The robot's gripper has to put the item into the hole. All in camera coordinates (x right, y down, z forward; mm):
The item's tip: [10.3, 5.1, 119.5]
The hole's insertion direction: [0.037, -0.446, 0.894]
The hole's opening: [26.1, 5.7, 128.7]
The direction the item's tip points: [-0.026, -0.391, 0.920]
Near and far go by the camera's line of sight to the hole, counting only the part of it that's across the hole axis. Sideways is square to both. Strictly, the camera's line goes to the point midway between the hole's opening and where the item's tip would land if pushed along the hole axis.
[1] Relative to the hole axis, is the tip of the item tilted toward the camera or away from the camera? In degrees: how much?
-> 3° away
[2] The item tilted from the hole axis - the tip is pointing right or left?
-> Left
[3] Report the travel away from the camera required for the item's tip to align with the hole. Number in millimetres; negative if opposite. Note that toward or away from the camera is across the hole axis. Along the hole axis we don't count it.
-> 8.1
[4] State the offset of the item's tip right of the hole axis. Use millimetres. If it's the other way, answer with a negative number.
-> -14.0
